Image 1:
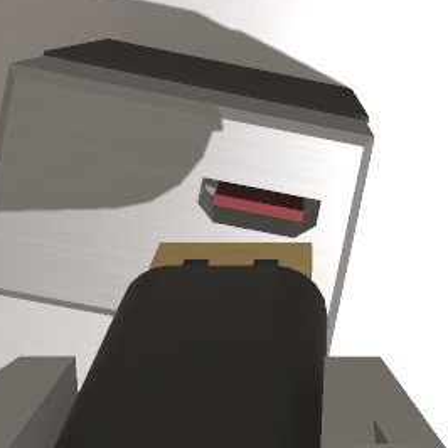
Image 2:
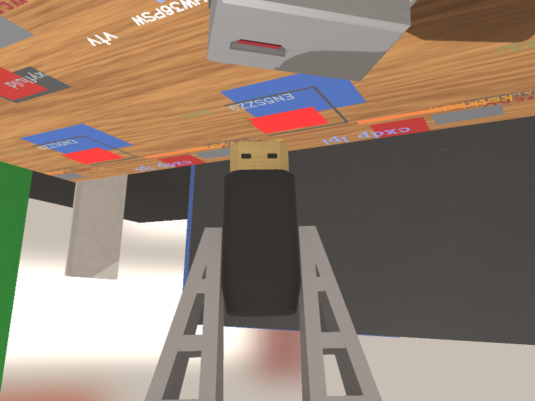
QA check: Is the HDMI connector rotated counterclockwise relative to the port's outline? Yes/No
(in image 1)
Yes
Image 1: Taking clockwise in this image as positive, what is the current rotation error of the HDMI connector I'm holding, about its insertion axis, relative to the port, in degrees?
-12.1°
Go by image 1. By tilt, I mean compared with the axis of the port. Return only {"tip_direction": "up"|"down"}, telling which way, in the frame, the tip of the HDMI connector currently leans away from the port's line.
{"tip_direction": "up"}
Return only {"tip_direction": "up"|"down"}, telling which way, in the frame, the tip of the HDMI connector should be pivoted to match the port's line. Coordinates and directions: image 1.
{"tip_direction": "down"}
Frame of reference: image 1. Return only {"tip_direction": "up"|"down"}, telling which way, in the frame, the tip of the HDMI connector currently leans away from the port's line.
{"tip_direction": "up"}
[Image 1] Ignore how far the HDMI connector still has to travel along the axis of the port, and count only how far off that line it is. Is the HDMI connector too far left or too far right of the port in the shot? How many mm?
Left, 0.8 mm
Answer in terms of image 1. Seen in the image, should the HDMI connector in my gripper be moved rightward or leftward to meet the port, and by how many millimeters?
Rightward, 0.8 mm
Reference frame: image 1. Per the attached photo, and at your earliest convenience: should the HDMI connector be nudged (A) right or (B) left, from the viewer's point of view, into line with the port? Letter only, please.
A
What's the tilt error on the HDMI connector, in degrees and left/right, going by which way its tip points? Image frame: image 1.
2.7° right
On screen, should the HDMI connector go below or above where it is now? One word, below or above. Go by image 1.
below
